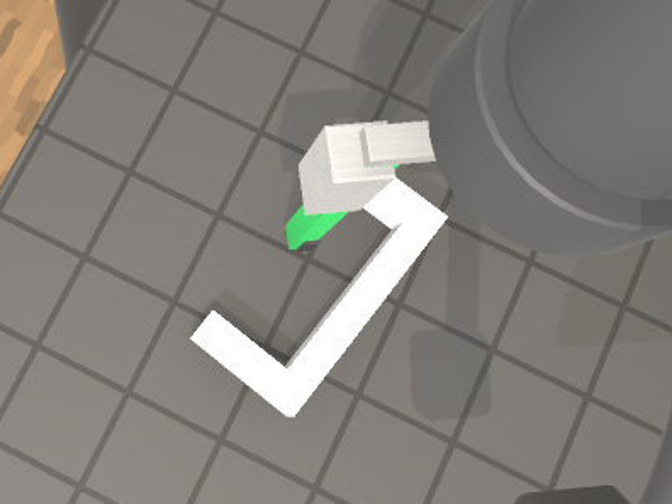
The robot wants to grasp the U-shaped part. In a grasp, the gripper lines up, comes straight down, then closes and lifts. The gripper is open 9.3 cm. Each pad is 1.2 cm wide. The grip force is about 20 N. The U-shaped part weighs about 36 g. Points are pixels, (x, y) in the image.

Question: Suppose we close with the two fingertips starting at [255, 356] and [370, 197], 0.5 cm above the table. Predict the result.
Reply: A finger hits the U-shaped part on the way in.
